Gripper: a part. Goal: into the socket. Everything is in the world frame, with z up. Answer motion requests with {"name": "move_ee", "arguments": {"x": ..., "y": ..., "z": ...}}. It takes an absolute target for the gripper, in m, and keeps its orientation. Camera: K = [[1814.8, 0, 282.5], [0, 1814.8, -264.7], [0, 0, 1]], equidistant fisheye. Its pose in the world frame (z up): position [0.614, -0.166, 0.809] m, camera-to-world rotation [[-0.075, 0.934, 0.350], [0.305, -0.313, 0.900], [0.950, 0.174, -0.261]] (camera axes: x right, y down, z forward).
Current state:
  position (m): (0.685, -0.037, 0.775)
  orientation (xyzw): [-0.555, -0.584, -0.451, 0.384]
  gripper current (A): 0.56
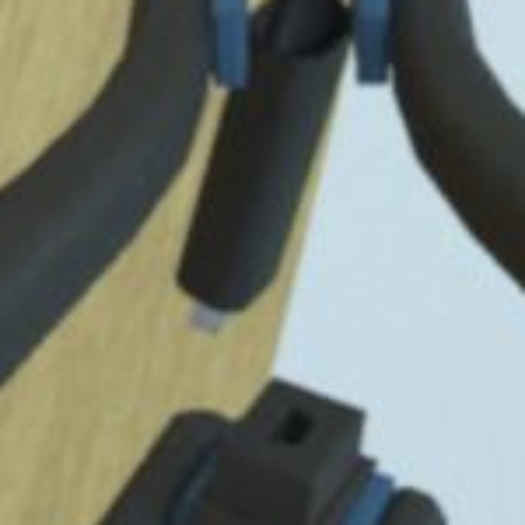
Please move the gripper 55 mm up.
{"name": "move_ee", "arguments": {"x": 0.685, "y": -0.037, "z": 0.830}}
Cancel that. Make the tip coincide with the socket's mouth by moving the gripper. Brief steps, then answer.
Now at (0.685, -0.037, 0.775)
Move by (0.013, 0.002, 0.008)
x: 0.685 + 0.013 = 0.698
y: -0.037 + 0.002 = -0.035
z: 0.775 + 0.008 = 0.783
Final answer: {"name": "move_ee", "arguments": {"x": 0.698, "y": -0.035, "z": 0.783}}
